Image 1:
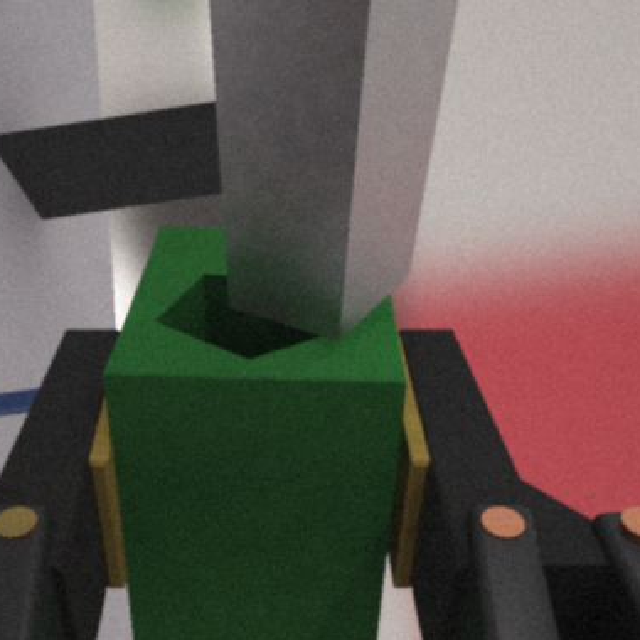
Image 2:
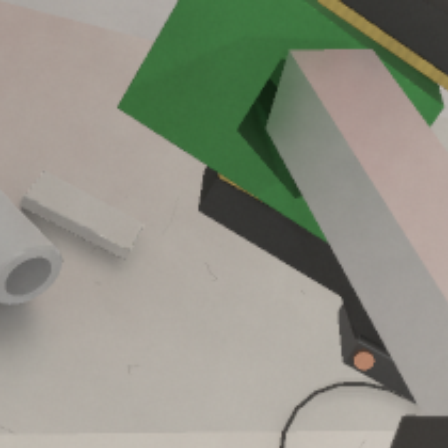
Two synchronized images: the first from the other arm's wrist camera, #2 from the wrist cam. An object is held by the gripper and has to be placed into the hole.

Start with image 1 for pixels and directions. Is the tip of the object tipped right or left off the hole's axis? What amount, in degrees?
Right, 0.5°
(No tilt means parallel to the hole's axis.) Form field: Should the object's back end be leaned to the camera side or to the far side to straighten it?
The back end should be leaned 21.1° to the far side.
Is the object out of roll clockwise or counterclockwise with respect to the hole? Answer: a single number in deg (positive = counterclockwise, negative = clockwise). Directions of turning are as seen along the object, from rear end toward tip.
15.2
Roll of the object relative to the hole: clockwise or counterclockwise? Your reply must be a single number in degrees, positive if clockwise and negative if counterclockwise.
-15.2
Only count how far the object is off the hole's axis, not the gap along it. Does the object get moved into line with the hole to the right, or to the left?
left
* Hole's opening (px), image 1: (254, 309)
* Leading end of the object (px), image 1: (312, 269)
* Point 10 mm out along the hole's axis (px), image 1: (254, 239)
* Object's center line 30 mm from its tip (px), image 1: (322, 62)
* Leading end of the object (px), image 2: (331, 104)
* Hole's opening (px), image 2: (311, 131)
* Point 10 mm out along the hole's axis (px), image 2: (309, 146)
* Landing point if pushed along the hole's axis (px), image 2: (331, 96)
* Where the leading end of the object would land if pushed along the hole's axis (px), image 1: (311, 309)
